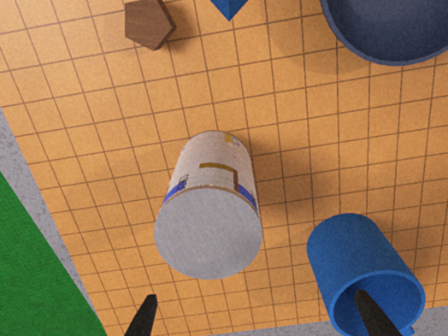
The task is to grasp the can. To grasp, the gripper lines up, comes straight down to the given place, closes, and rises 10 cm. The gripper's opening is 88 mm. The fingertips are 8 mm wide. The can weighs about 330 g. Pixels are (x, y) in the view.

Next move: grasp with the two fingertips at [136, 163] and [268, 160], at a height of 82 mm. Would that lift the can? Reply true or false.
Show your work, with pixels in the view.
Way in: clear.
The fingers overlap it by 40 mm from their tips.
They meet a corner or a slope.
That's too steep for friction to hold.
Answer: false
